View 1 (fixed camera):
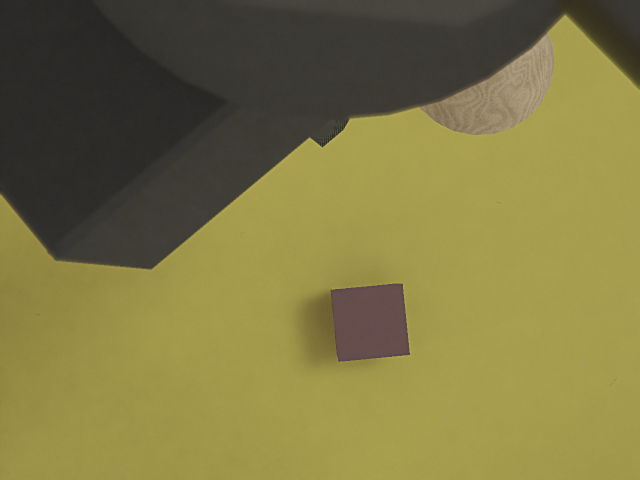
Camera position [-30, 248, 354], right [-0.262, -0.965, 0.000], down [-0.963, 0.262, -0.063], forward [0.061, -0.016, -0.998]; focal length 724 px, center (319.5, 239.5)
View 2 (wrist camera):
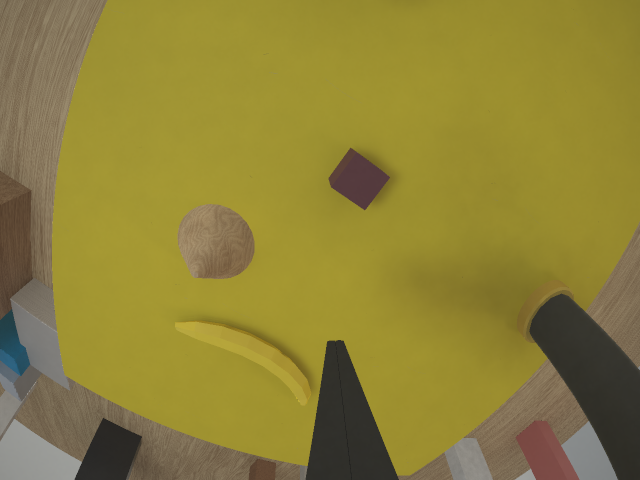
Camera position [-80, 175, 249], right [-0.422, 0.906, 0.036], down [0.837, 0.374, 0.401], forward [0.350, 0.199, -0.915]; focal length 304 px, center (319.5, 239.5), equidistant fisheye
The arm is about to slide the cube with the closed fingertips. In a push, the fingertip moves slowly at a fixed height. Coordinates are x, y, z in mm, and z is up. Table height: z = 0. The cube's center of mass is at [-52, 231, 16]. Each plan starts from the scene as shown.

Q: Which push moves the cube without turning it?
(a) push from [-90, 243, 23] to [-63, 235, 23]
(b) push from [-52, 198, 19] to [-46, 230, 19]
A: (a)

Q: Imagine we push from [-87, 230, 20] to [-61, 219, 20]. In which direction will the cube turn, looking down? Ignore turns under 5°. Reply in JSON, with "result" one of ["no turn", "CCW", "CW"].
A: {"result": "CCW"}

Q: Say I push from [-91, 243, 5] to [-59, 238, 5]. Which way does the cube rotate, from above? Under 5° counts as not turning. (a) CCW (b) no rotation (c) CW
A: c
